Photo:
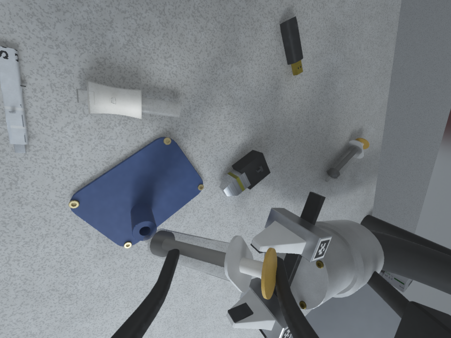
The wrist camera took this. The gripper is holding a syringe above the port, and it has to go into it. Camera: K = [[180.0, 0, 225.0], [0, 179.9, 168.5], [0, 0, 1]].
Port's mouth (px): (144, 231)
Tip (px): (146, 238)
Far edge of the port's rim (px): (145, 235)
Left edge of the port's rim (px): (139, 232)
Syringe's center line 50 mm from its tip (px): (201, 253)
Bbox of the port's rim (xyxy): [139, 226, 150, 235]
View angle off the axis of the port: 34 degrees
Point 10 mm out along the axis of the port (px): (146, 239)
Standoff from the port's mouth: 1.5 mm
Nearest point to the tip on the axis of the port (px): (145, 232)
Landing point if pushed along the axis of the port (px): (145, 237)
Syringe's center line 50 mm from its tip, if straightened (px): (157, 300)
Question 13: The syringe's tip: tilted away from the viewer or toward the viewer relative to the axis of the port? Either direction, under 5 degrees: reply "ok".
Away
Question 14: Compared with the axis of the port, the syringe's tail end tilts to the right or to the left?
Right
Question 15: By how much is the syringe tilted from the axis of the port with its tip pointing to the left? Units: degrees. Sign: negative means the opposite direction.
33
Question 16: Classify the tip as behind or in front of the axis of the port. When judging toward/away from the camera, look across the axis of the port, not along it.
Behind
